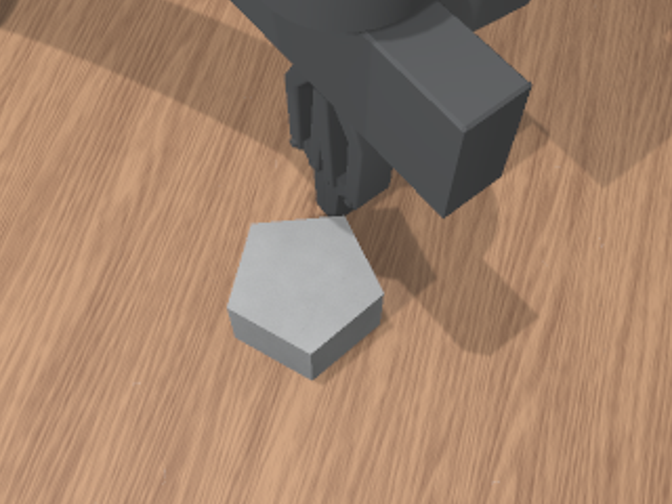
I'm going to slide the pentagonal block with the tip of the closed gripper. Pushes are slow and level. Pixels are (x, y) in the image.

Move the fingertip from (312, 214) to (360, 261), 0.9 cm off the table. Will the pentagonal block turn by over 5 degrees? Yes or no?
Yes
